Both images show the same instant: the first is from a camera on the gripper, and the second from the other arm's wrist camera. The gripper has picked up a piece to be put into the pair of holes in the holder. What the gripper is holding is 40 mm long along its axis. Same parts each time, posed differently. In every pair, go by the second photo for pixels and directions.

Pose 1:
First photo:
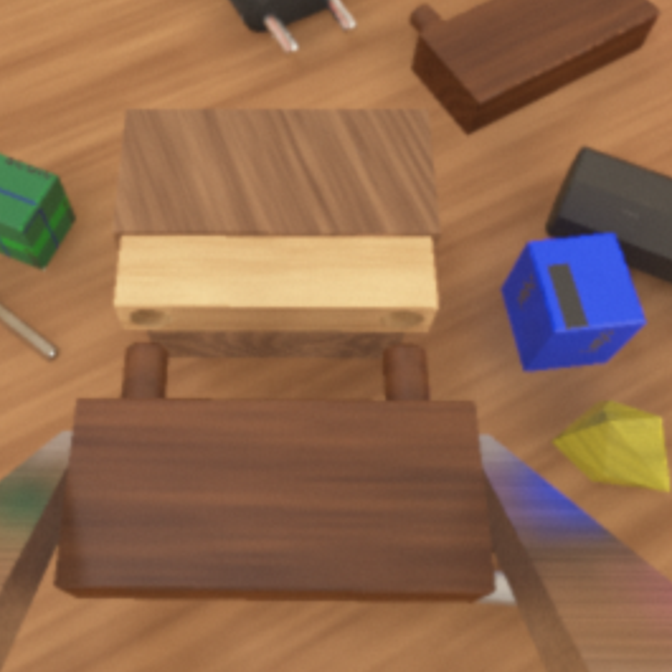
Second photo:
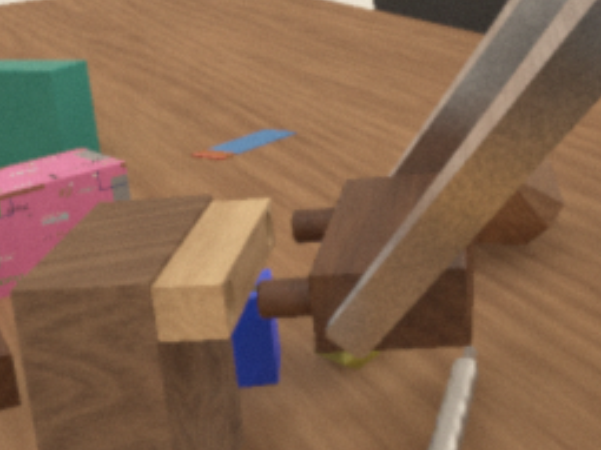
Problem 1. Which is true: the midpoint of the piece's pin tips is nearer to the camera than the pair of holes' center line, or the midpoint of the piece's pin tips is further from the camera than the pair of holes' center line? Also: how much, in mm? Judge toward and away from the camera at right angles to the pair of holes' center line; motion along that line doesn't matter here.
0.0 mm

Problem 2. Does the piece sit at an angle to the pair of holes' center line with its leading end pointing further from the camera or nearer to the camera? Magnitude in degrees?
0.0°
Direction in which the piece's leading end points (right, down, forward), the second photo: [-0.98, 0.07, 0.18]

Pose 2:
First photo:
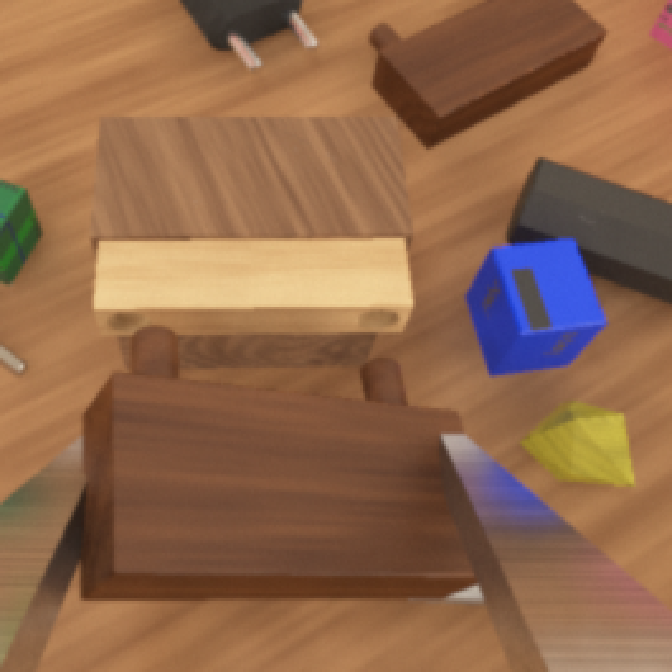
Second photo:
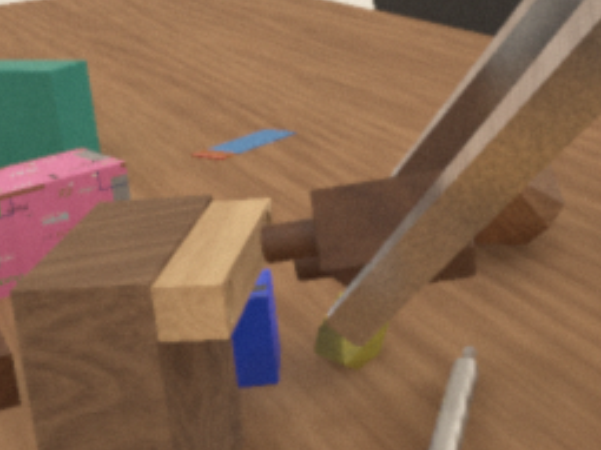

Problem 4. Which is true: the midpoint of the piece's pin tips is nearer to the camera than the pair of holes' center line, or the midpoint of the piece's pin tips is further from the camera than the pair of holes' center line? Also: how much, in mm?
Further, 3.3 mm

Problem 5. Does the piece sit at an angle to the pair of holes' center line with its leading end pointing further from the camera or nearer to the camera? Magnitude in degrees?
Nearer, 2.7°
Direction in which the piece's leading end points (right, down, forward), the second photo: [-0.98, 0.16, 0.12]

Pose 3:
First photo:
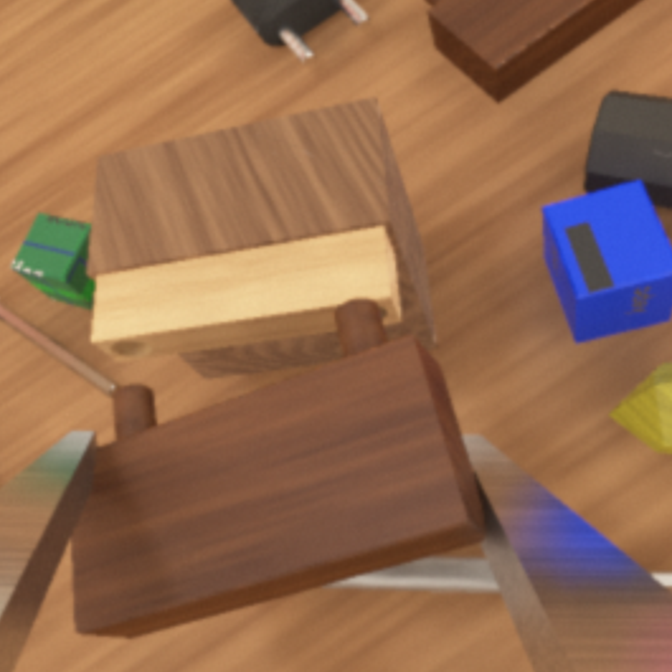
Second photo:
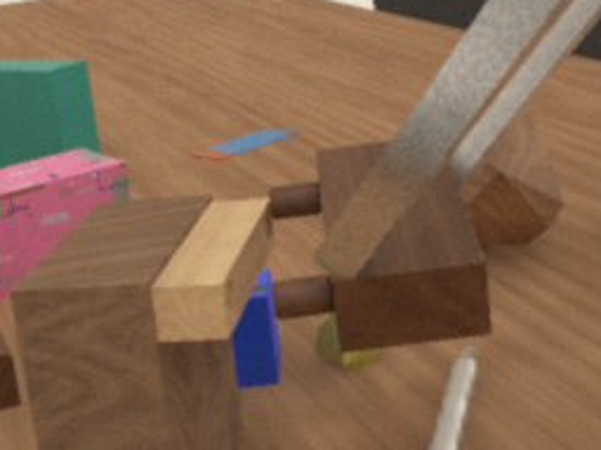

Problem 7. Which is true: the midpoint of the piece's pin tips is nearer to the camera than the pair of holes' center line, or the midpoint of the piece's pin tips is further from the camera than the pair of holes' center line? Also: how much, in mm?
Nearer, 0.9 mm

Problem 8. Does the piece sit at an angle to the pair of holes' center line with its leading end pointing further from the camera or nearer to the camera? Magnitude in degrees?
Nearer, 8.4°
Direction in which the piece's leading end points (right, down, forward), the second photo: [-0.99, 0.13, 0.03]

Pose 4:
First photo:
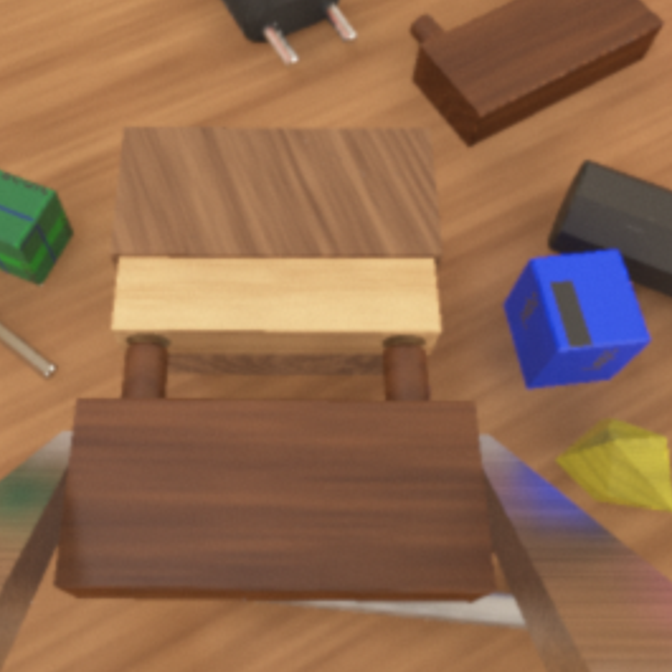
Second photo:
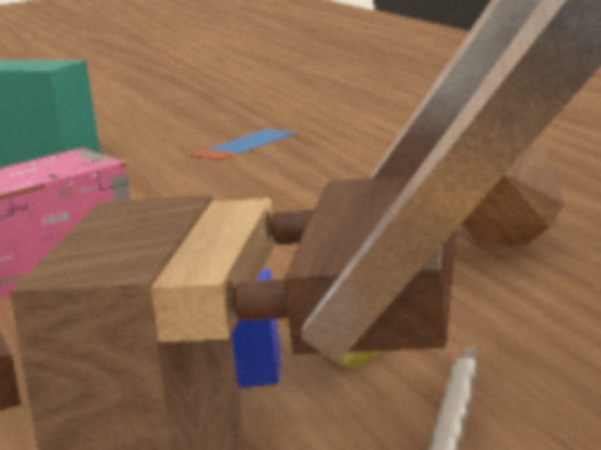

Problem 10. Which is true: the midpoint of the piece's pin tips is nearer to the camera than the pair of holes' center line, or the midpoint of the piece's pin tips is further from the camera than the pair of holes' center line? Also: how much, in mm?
0.0 mm

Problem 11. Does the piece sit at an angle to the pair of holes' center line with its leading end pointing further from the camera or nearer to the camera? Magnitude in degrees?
Further, 0.1°
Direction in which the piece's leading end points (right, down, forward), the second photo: [-0.98, 0.07, 0.18]

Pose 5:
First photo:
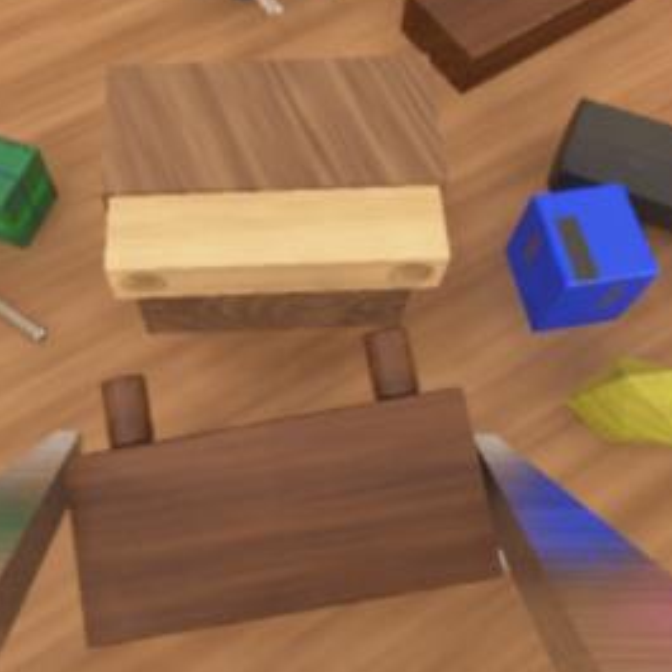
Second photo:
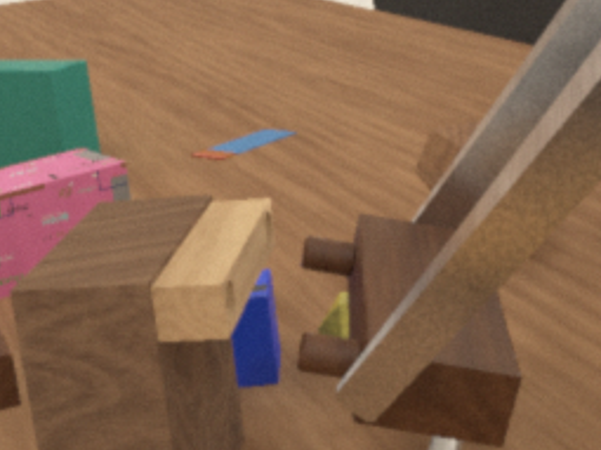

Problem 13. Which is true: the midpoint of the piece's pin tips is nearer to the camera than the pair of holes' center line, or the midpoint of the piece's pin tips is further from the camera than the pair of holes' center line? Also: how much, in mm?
Nearer, 2.1 mm

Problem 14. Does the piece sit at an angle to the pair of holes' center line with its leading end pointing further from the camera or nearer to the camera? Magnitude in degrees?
Nearer, 13.5°
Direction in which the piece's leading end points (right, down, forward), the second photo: [-0.98, -0.17, -0.04]

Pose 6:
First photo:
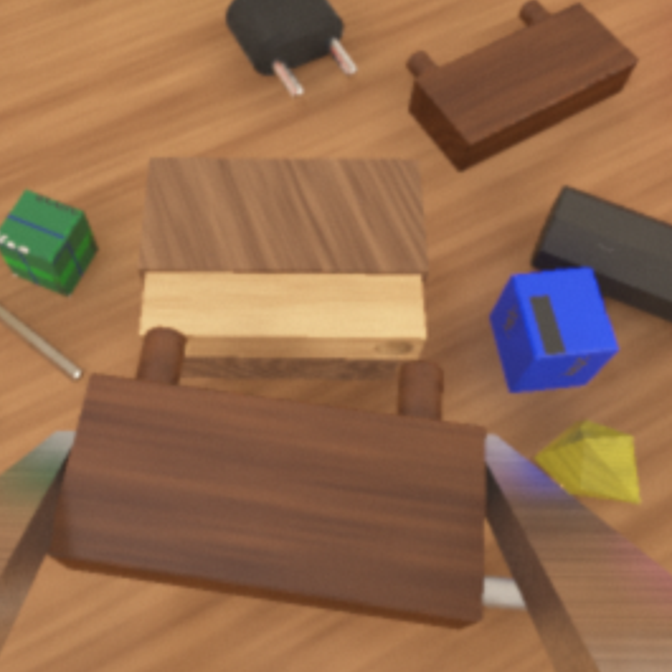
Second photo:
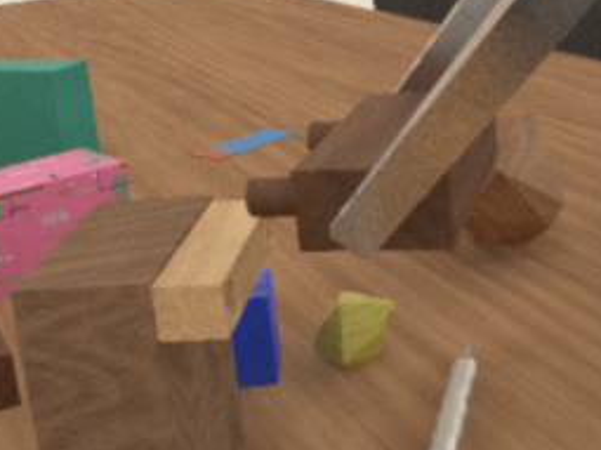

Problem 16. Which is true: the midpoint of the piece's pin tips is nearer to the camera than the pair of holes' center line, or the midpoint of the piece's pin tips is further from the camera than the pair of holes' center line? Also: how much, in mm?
Nearer, 4.0 mm

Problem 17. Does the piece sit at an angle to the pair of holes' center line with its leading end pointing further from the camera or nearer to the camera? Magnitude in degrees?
Further, 6.8°
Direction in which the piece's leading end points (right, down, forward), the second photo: [-0.96, 0.03, 0.29]
